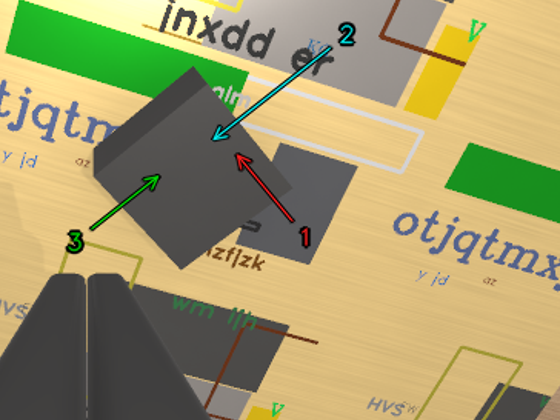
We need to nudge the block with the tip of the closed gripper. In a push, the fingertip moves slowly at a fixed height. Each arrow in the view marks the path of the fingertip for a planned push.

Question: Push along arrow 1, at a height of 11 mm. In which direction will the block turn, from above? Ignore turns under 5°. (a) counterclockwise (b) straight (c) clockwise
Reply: a
